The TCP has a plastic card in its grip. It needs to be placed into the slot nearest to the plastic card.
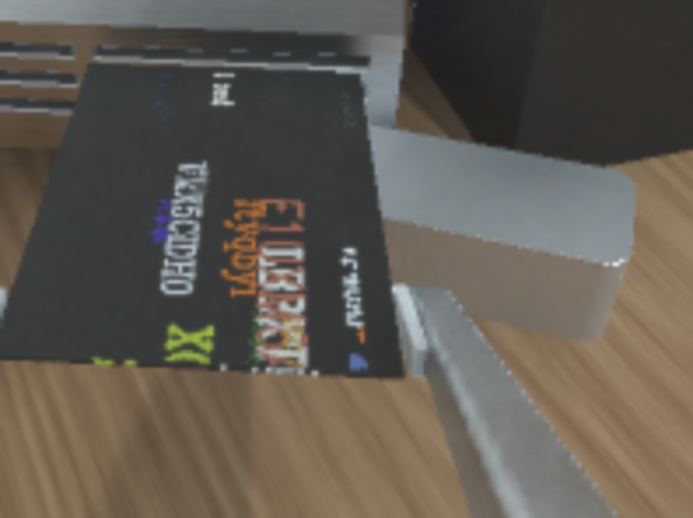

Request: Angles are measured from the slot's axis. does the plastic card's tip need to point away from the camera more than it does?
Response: no

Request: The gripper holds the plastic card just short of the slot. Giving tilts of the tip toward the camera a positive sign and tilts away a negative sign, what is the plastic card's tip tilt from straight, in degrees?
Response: -10°

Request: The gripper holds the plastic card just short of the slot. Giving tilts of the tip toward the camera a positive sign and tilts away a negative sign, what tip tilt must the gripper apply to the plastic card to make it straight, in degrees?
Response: +10°

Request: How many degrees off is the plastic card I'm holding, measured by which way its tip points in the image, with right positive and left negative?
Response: -2°
